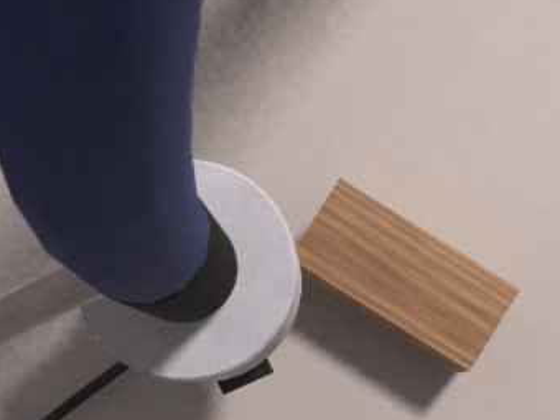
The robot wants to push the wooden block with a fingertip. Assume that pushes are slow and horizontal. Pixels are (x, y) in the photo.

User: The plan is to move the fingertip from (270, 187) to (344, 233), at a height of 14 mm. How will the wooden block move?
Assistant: It slides along with almost no turn.
